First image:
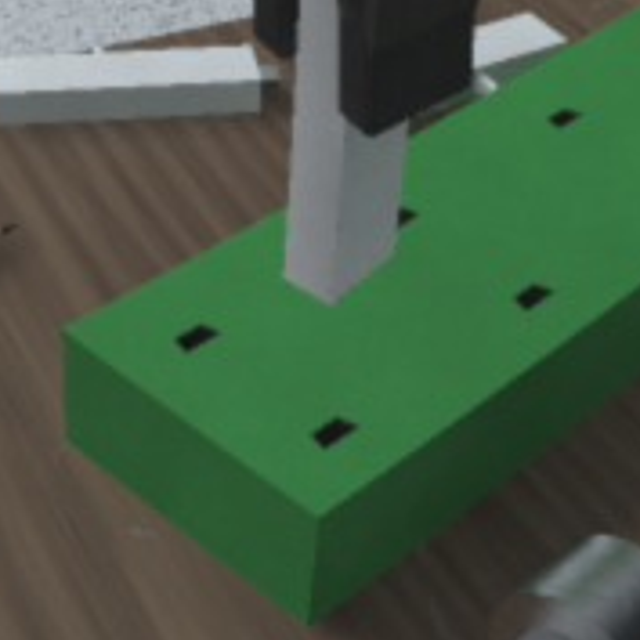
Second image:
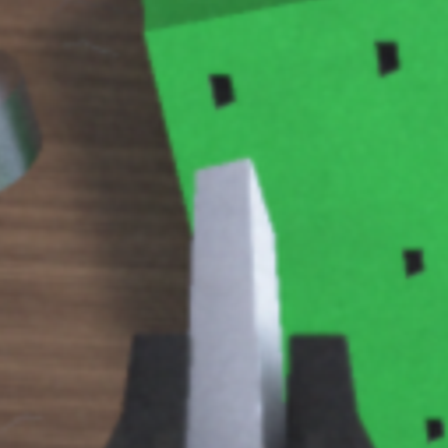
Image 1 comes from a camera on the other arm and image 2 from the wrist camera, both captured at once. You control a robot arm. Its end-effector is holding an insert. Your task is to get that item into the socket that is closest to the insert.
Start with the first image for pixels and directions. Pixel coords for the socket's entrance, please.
(333, 431)

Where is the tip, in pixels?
(337, 290)

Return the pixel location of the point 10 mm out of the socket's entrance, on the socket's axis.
(337, 384)

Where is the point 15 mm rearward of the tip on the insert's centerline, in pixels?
(343, 214)

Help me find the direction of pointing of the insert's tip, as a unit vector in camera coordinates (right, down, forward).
[0.00, 0.83, 0.56]

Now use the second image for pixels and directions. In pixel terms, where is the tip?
(234, 183)

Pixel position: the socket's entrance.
(222, 90)

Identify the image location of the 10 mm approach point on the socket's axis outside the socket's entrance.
(226, 121)

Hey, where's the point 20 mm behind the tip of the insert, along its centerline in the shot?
(236, 267)

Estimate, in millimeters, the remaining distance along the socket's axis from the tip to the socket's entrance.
29.6 mm

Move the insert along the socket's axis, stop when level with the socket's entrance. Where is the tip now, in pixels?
(220, 80)

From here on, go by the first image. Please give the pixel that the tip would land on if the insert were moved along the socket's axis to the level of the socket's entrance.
(323, 437)

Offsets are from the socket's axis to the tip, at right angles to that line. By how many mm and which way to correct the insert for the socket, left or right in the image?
1.4 mm right

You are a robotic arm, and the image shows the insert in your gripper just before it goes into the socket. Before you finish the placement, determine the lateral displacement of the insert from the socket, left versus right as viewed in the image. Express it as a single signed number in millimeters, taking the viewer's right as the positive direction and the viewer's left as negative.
-1.4 mm

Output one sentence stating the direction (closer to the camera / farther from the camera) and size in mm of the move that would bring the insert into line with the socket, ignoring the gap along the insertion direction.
Move it 1.6 mm farther from the camera.

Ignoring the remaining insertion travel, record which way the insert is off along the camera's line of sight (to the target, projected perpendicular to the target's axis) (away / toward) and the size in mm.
Toward, 1.6 mm

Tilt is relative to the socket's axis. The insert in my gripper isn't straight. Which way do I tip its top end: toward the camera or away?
Away from the camera.

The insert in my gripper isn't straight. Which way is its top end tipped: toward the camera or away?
Toward the camera.
